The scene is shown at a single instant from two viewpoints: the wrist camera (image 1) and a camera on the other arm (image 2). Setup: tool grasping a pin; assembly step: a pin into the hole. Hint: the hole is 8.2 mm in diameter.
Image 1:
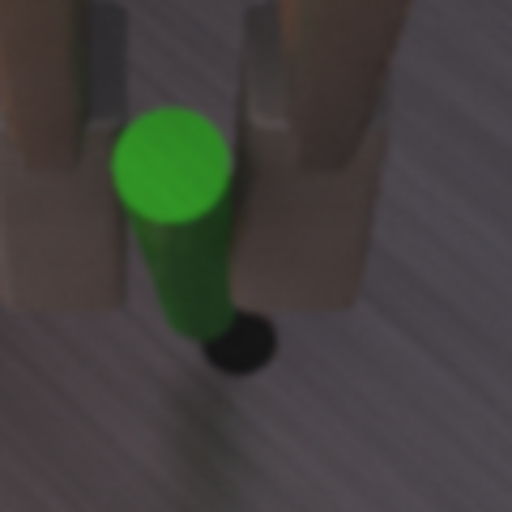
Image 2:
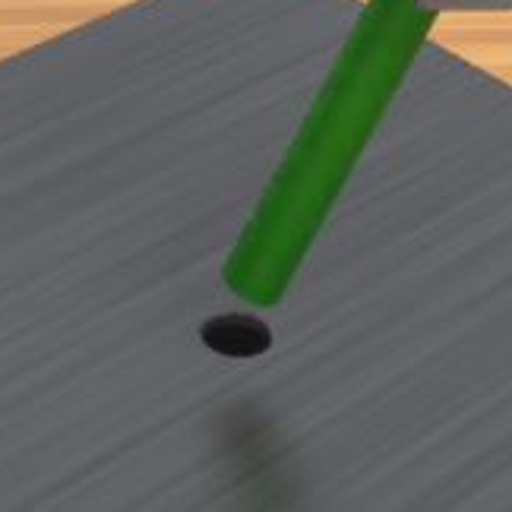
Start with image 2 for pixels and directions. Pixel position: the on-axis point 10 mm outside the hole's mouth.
(243, 263)
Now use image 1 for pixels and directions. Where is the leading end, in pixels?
(199, 305)
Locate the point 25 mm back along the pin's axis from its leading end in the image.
(192, 270)
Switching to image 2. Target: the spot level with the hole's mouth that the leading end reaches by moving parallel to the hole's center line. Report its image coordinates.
(244, 355)
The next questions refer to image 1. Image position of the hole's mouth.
(239, 340)
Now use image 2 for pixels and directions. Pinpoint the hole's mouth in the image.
(236, 333)
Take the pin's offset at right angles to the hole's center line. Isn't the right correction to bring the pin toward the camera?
No
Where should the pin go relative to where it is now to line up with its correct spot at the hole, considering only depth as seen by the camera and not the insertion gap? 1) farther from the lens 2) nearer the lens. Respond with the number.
1
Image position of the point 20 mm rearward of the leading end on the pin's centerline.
(326, 146)
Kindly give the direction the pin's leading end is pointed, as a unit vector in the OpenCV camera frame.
[-0.41, 0.84, 0.34]
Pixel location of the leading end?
(251, 283)
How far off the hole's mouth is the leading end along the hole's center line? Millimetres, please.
10.1 mm
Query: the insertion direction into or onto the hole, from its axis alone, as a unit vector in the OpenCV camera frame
[-0.07, 0.91, 0.40]
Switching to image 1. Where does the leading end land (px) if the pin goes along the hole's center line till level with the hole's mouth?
(203, 348)
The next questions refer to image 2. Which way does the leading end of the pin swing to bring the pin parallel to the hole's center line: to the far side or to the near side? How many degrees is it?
3° to the far side
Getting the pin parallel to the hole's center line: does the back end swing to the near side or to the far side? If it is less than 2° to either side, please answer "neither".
Near side
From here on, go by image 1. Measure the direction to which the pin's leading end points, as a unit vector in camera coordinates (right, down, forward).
[0.06, 0.06, 1.00]
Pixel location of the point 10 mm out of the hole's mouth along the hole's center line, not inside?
(236, 296)
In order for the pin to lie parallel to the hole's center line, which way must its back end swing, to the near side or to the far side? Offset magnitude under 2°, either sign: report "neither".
Far side
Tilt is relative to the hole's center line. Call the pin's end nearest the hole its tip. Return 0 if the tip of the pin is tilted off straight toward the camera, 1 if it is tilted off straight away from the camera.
1
